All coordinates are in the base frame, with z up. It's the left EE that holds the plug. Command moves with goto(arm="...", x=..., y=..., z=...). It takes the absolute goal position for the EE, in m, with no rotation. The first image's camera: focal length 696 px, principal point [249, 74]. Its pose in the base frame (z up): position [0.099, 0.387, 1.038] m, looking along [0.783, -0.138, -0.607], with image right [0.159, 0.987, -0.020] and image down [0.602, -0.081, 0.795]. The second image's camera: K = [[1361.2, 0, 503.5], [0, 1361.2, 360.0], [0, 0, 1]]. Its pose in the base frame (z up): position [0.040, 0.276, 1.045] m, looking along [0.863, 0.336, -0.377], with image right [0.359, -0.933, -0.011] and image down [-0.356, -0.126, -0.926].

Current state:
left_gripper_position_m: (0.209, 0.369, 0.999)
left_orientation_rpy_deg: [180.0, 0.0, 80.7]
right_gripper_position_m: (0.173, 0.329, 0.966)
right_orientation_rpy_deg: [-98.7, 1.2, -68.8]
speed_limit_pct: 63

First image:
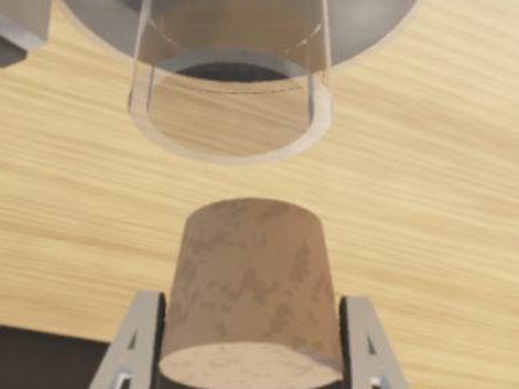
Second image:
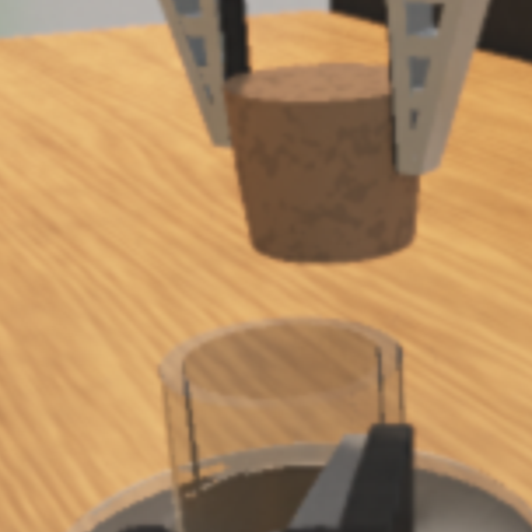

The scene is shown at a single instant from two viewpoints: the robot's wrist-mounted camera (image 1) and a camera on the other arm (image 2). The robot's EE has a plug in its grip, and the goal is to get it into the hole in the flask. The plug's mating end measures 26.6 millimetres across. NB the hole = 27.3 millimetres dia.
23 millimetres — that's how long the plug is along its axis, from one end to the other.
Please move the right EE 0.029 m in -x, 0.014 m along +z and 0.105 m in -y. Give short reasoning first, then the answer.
Now at (0.173, 0.329, 0.966)
Move by (-0.029, -0.105, 0.014)
x: 0.173 - 0.029 = 0.144
y: 0.329 - 0.105 = 0.224
z: 0.966 + 0.014 = 0.980
=> goto(arm="right", x=0.144, y=0.224, z=0.980)

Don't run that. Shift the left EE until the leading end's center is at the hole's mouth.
goto(arm="left", x=0.190, y=0.368, z=0.987)

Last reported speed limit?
63%
